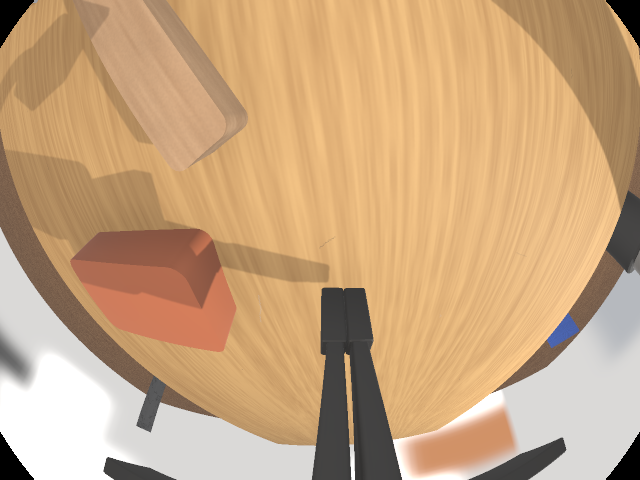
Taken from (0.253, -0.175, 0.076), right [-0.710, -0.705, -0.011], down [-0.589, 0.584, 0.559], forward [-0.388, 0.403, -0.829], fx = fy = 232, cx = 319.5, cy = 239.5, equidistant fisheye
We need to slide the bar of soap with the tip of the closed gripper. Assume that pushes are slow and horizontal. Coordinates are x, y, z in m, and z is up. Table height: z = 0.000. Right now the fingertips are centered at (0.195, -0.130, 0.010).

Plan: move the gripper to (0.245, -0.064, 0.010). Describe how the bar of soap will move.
It slides, and turns clockwise by about 10° (seen from above).

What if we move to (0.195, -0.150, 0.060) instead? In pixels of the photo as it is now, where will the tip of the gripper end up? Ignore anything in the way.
(412, 400)

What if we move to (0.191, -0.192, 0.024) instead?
(493, 231)

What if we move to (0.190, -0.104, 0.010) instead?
(308, 325)

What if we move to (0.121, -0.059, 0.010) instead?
(336, 383)

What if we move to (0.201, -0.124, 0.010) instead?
(322, 296)
